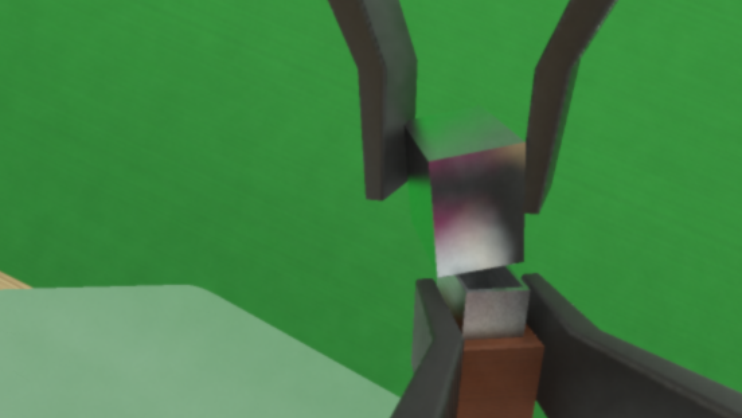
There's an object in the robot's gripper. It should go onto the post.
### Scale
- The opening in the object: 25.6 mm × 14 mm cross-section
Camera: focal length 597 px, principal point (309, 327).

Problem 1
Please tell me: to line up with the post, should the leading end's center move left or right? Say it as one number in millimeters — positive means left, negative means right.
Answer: -4.6

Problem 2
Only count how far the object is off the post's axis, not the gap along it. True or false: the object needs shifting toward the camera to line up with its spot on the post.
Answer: True

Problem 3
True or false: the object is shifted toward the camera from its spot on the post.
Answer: False

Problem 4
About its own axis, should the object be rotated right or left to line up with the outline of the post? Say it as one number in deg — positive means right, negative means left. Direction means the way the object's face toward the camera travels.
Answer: 0

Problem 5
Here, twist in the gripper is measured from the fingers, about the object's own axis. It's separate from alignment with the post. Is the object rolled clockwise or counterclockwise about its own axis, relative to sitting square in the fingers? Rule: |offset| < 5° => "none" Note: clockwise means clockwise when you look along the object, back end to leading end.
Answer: counterclockwise

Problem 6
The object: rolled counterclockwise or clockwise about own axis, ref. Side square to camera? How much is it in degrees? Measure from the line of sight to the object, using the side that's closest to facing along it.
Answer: counterclockwise, 13°

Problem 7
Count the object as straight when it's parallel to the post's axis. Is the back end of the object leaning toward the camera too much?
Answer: Yes

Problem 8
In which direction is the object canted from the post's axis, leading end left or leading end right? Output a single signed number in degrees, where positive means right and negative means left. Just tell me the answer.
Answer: 7
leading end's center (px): (462, 240)
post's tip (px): (480, 268)
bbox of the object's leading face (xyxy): [411, 209, 524, 278]
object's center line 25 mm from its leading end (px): (457, 133)
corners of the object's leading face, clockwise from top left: (411, 222), (483, 209), (524, 262), (437, 278)
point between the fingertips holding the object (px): (459, 192)
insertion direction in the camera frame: [0.04, 0.89, 0.46]
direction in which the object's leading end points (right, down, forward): [0.19, 0.82, 0.54]
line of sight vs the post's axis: 68°
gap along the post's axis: 4.0 mm
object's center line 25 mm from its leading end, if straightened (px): (472, 128)
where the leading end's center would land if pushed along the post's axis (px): (461, 257)
